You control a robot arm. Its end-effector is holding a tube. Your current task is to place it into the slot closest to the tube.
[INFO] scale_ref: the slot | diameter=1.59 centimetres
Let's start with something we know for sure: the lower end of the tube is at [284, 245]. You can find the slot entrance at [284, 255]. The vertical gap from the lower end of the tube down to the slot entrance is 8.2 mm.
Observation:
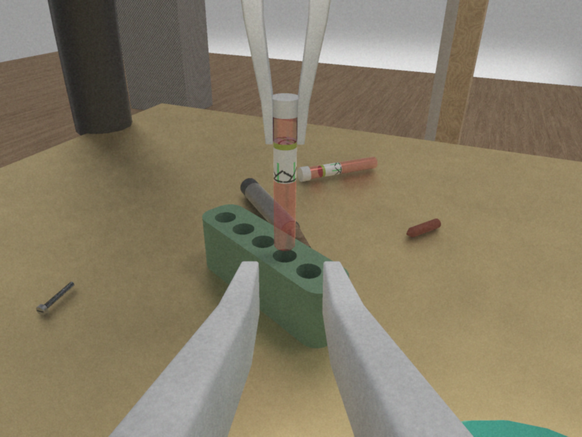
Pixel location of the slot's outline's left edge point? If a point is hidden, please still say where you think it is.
[272, 255]
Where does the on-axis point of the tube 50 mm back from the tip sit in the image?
[284, 174]
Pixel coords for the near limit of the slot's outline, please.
[284, 262]
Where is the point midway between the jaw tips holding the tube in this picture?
[285, 140]
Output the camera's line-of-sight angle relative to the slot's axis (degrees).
56°
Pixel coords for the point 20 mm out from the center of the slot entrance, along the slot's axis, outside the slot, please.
[284, 229]
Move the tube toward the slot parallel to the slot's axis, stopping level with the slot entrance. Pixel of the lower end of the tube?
[284, 256]
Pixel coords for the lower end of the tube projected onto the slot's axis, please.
[284, 245]
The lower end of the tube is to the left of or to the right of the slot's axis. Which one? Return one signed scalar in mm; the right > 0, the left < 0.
-0.2
